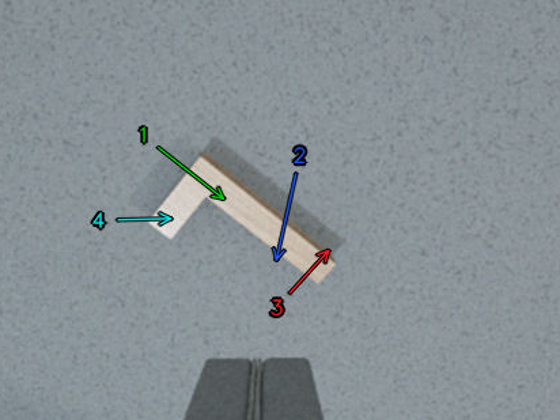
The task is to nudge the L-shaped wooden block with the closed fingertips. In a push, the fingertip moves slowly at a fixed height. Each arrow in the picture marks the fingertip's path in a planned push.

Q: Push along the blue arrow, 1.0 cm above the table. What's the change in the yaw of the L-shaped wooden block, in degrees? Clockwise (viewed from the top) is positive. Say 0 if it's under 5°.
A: 32
